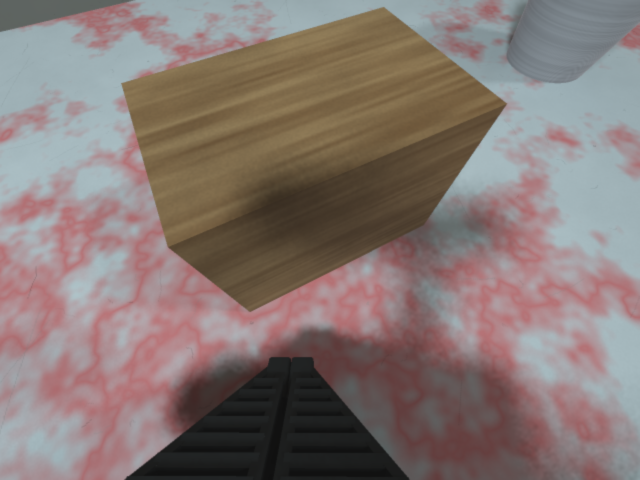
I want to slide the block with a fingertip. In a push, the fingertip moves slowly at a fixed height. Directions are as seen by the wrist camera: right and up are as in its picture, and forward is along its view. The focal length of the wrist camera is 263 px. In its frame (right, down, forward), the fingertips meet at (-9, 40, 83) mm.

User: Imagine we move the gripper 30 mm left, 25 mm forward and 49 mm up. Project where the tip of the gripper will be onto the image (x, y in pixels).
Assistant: (225, 219)

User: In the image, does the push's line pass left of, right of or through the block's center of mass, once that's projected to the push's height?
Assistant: Left of it

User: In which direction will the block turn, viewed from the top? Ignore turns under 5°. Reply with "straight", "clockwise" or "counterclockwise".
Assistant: clockwise

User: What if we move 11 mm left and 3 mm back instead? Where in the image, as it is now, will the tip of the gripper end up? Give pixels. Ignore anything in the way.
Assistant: (255, 371)

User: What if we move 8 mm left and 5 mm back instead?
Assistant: (262, 374)
